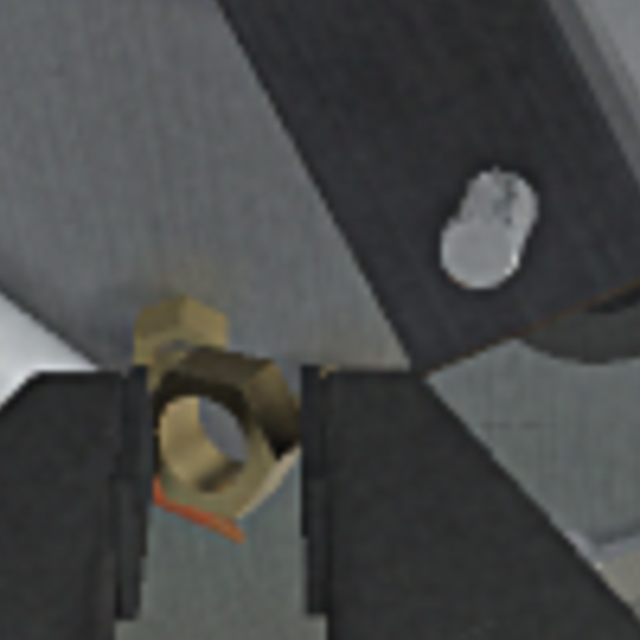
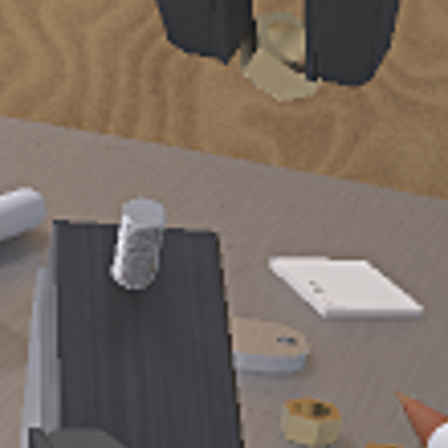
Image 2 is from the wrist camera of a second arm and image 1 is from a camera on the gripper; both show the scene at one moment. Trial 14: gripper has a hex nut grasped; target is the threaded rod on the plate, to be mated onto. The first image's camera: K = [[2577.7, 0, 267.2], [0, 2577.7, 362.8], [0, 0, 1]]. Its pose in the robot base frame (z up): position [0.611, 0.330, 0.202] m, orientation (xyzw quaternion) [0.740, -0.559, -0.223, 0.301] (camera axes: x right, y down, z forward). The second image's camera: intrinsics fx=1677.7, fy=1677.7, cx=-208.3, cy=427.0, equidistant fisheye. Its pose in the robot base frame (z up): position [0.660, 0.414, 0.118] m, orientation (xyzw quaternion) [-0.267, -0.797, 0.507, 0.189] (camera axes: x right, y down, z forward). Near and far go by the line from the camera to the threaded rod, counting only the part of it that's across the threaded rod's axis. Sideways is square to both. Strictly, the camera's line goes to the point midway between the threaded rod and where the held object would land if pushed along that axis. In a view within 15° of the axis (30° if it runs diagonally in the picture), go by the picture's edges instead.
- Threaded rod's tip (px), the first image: (477, 252)
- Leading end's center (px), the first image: (240, 416)
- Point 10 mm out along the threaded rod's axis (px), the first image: (457, 297)
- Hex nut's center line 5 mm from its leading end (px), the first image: (203, 444)
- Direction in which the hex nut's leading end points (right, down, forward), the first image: [0.48, -0.35, 0.80]
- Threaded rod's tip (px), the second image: (145, 212)
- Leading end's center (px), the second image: (274, 70)
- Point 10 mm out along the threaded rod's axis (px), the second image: (155, 155)
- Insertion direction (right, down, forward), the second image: [0.01, 0.64, 0.77]
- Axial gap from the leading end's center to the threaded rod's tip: 27.4 mm
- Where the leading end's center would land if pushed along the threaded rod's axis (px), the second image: (235, 233)
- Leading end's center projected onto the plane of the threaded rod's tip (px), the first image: (322, 282)

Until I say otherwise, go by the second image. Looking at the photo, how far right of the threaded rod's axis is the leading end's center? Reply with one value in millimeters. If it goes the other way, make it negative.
12.4

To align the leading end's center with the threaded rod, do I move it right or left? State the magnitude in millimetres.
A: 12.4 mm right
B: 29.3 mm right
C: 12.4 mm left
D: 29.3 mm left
C

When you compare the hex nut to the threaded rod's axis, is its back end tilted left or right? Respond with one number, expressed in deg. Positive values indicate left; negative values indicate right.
-15.8

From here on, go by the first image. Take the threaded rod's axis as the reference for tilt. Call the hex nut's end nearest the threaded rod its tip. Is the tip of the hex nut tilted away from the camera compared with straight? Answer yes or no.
no
